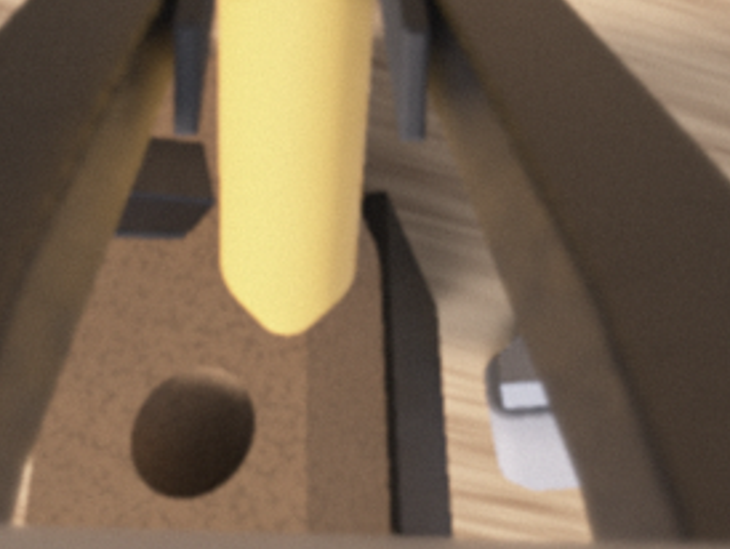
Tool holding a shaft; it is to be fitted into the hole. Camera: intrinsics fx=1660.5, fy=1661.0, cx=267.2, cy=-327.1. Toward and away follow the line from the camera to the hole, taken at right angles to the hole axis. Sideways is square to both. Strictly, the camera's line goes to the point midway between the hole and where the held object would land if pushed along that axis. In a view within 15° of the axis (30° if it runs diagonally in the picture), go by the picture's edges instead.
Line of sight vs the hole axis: 31°
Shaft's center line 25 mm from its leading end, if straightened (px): (224, 189)
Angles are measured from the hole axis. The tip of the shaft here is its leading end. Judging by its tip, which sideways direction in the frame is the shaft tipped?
Left
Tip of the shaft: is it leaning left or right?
Left.
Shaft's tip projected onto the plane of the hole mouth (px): (332, 388)
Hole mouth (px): (192, 431)
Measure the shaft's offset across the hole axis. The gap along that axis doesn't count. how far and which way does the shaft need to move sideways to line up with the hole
18 mm left
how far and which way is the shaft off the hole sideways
18 mm right
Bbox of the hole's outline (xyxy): [130, 367, 255, 499]
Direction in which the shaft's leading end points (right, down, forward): [-0.01, 0.80, 0.60]
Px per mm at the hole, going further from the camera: 7.2
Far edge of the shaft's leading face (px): (271, 278)
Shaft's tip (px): (286, 304)
